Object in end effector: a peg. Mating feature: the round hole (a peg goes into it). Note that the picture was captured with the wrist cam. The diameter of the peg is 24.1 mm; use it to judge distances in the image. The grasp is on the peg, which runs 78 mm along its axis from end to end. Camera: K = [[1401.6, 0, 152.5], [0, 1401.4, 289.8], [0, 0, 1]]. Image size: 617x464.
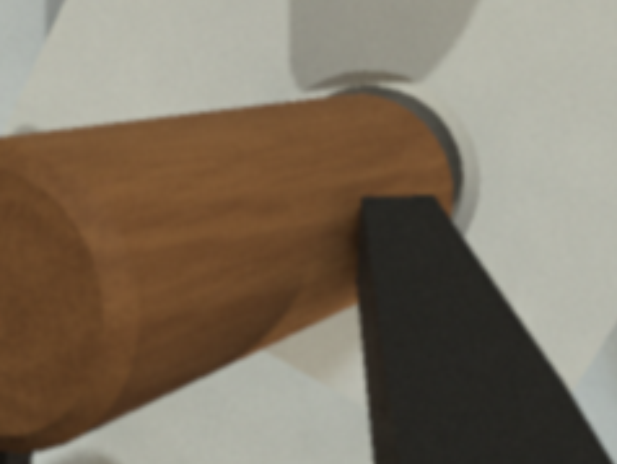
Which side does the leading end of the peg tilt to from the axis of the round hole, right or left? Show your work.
Leading end at [361, 192]
50 mm back along its center line: [166, 249]
If it were straight, that would be at [323, 268]
The difference has a component of 160.4 px left
At about 11.04 px/mm, that's 160.4 / 11.04 = 14.5 mm
Its back end leans asin(14.5 / 50) = 17° that way, so its leading end points right
Final answer: right
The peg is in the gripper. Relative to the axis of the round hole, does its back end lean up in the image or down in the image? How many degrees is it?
up, 1 deg
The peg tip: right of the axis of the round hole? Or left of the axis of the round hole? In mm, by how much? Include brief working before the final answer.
Leading end at [361, 192], round hole at [366, 182]
Gap along the axis ≈ 9.6 mm
Pushed straight in, it lands at [366, 182]
Its miss has a component of 0.0 px right
Scale that way ≈ 7.84 px/mm
Offset = 0.0 / 7.84 = 0.0 mm
Final answer: 0.0 mm
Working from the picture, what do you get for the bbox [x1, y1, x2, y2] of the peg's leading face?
[284, 108, 442, 274]
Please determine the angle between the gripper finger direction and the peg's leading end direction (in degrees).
47 deg
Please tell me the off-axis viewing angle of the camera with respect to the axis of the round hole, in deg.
8 deg
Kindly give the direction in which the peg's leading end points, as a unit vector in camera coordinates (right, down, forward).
[0.48, -0.16, 0.86]
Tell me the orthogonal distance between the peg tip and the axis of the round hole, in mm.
0.0 mm
